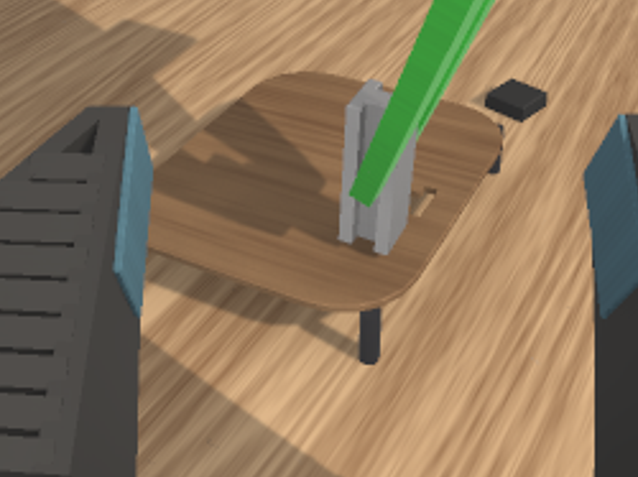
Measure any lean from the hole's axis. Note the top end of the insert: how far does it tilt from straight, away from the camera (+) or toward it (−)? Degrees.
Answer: -3.5°

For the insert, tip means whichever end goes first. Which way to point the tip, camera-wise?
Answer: Toward the camera.

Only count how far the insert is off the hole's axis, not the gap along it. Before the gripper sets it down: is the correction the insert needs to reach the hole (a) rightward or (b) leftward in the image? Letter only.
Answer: a

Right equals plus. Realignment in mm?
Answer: 7.9 mm

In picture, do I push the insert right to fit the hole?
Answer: Yes

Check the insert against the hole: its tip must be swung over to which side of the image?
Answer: Right

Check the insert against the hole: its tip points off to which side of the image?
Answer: Left

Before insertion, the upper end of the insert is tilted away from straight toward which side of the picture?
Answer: Right

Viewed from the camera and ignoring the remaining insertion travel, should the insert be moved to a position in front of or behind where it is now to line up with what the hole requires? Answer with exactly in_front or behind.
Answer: behind

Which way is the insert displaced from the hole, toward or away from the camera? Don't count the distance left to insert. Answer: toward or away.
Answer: toward

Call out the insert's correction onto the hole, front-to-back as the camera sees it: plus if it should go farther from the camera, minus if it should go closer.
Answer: +19.9 mm
